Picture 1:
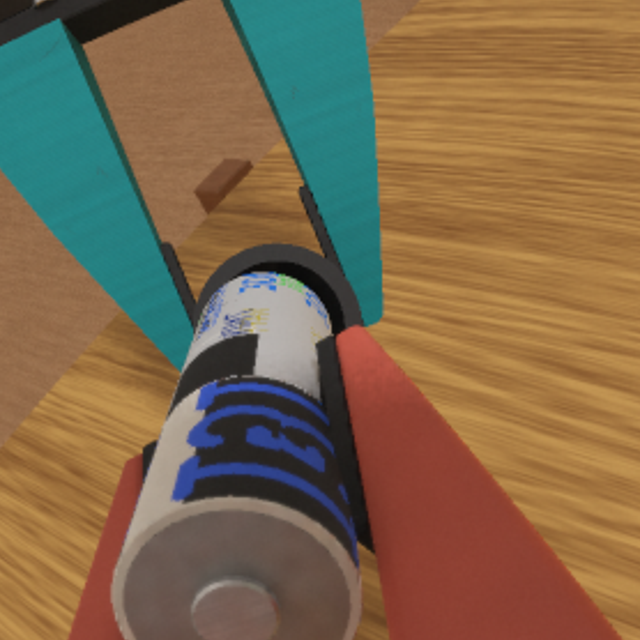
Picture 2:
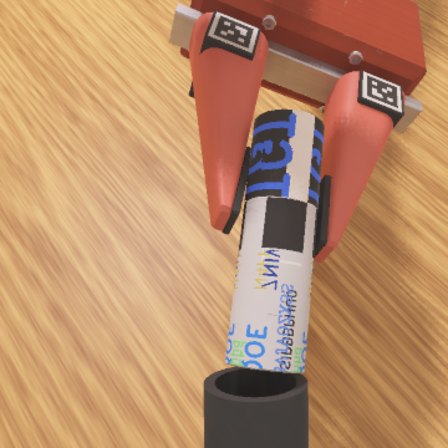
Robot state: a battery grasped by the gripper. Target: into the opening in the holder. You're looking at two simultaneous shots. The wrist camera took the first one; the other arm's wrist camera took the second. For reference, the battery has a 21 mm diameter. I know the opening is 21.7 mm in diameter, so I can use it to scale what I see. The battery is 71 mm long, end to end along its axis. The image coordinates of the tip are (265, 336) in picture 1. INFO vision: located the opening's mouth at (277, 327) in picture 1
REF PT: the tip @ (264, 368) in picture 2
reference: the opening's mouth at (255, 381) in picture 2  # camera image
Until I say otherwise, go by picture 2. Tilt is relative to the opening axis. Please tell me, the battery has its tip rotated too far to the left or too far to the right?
Too far to the left.

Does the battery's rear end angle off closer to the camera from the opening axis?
No

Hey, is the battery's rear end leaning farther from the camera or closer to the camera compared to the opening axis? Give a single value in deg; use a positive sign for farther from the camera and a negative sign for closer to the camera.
15

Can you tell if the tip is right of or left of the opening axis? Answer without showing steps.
Right

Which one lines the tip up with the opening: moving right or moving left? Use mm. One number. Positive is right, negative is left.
-2.3
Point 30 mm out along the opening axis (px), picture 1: (276, 333)
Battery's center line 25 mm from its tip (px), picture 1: (258, 397)
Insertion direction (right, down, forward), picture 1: [0.05, -0.15, 0.99]
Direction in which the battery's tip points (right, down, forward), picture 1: [0.06, -0.43, 0.90]
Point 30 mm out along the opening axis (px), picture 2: (254, 267)
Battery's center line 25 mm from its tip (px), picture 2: (273, 274)
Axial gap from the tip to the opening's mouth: 3.3 mm
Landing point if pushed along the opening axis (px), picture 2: (264, 380)
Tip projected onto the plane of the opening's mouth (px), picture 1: (265, 335)
